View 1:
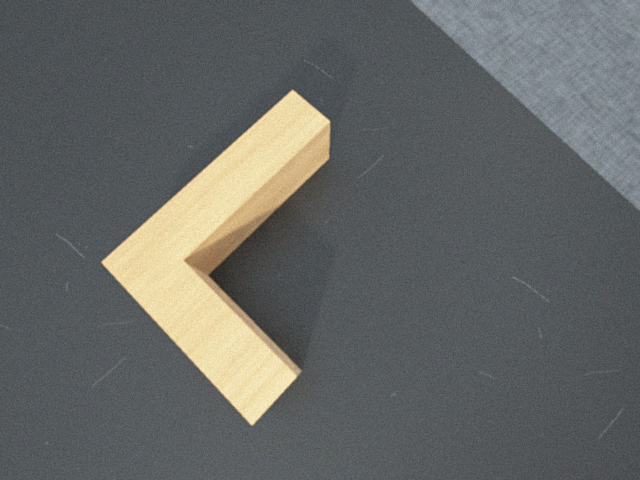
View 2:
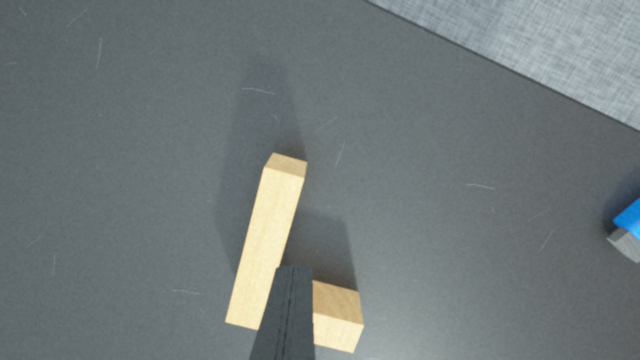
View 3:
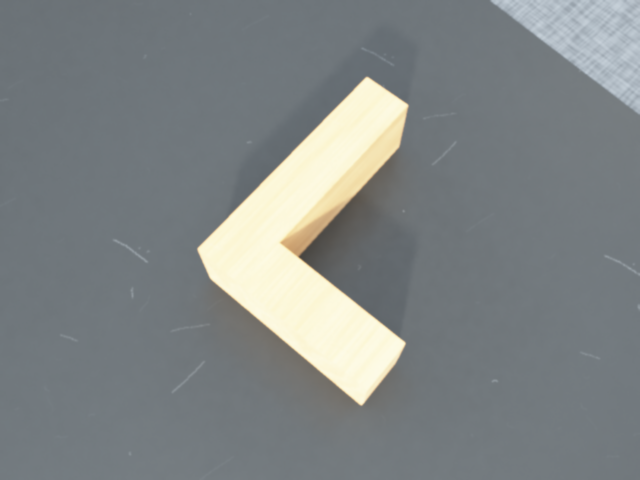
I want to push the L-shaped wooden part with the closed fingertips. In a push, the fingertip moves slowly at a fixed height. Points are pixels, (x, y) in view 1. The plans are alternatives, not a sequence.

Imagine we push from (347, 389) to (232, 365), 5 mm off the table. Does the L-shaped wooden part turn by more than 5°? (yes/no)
yes

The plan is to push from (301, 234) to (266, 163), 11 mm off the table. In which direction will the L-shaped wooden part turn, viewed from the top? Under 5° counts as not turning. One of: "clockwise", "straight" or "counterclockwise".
counterclockwise

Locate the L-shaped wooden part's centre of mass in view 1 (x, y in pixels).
(229, 250)
